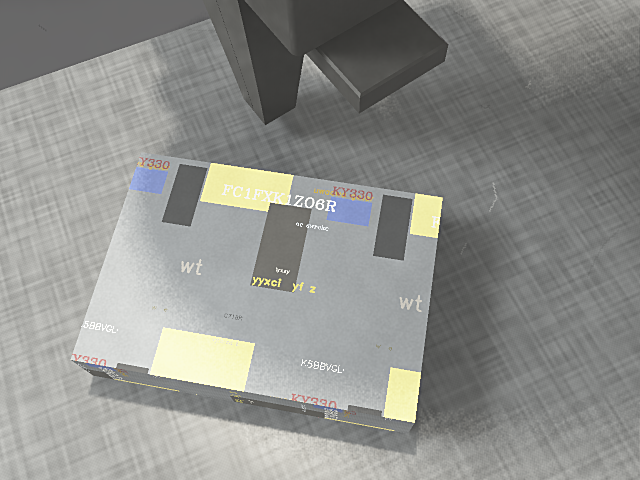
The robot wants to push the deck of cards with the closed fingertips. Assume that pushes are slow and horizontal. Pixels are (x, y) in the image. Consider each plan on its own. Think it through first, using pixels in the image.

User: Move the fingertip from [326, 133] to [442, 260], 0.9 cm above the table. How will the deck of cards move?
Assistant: Center of mass: [268, 286]
Looking along the push, its line passes 4.4 cm left of the center of mass.
Pushing on the left turns it clockwise.
Answer: It slides, and turns clockwise by about 20° (seen from above).

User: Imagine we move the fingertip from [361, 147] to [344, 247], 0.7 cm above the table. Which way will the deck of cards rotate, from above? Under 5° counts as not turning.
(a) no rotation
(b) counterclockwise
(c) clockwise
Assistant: Center of mass: [268, 286]
Looking along the push, its line passes 1.9 cm left of the center of mass.
Pushing on the left turns it clockwise.
Answer: c

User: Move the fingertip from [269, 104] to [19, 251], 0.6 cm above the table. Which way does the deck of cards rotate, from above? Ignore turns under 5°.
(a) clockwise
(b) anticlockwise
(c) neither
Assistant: Center of mass: [268, 286]
Looking along the push, its line passes 5.3 cm right of the center of mass.
Pushing on the right turns it counterclockwise.
Answer: b

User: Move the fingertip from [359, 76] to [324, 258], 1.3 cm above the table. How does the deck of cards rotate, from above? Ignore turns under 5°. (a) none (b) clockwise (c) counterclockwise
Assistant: Center of mass: [268, 286]
Looking along the push, its line passes 1.4 cm left of the center of mass.
Pushing on the left turns it clockwise.
Answer: b

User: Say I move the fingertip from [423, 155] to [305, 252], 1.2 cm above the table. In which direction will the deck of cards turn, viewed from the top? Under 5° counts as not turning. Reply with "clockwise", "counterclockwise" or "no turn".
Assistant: Center of mass: [268, 286]
The line of the push goes through the center of mass.
The fingertip meets that side 38° from head-on, so it slides along it, and the force ends up left of the center of mass.
That turns it clockwise.
Answer: clockwise

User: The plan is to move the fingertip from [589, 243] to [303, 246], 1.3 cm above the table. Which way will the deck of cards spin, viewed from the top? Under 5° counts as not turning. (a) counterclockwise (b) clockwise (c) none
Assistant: Center of mass: [268, 286]
Looking along the push, its line passes 1.1 cm right of the center of mass.
Pushing on the right turns it counterclockwise.
Answer: a

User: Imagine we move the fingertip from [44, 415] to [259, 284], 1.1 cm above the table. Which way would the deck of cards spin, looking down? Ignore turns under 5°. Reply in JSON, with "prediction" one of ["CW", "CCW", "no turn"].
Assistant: Center of mass: [268, 286]
Looking along the push, its line passes 0.1 cm left of the center of mass.
The fingertip meets that side 46° from head-on, so it slides along it, and the force ends up left of the center of mass.
That turns it clockwise.
Answer: {"prediction": "CW"}
